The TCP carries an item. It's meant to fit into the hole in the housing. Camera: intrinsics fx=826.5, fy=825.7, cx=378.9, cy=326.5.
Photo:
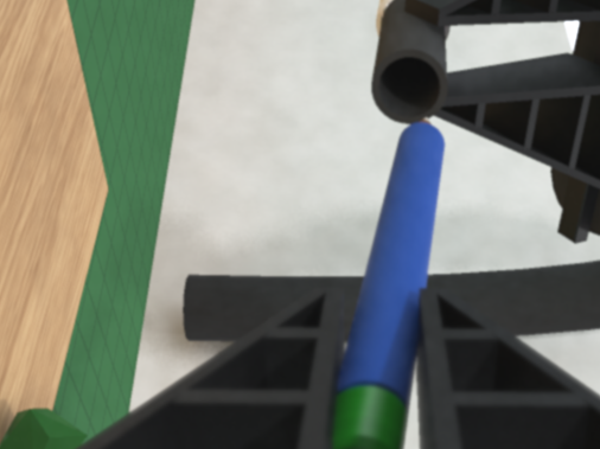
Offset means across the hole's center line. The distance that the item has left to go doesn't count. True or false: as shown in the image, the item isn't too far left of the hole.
True
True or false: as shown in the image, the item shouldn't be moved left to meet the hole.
False
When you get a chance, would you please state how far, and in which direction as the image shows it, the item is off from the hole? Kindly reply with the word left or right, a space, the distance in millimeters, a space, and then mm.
right 4 mm
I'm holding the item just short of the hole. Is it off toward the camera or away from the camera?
It's off away from the camera.
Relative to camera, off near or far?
Far
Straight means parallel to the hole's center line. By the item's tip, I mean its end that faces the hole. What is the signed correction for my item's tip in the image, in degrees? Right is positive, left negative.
-4°
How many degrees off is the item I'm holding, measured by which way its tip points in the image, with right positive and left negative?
4°
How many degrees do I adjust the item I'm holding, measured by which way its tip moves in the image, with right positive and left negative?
-4°
